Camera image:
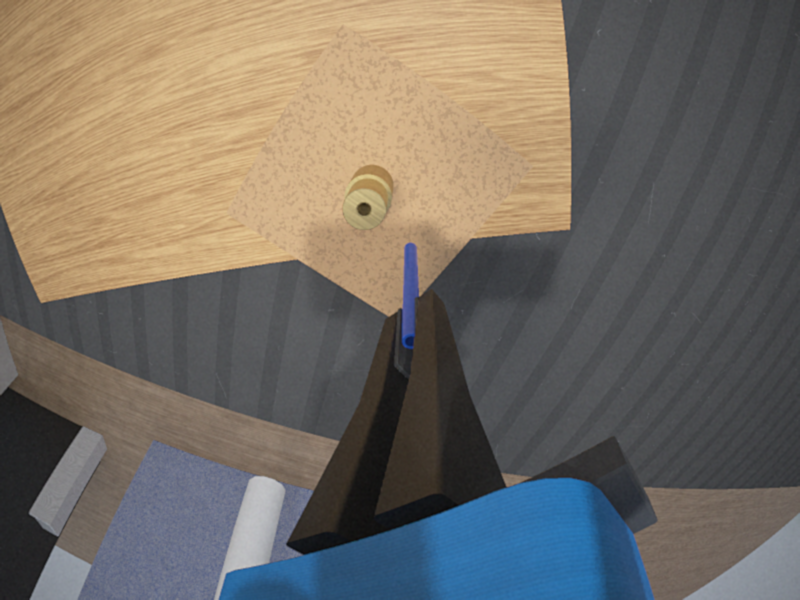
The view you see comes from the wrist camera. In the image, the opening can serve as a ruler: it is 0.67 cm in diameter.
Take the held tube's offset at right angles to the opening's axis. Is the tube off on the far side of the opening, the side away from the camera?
Yes

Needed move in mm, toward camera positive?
14 mm

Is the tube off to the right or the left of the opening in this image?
The right
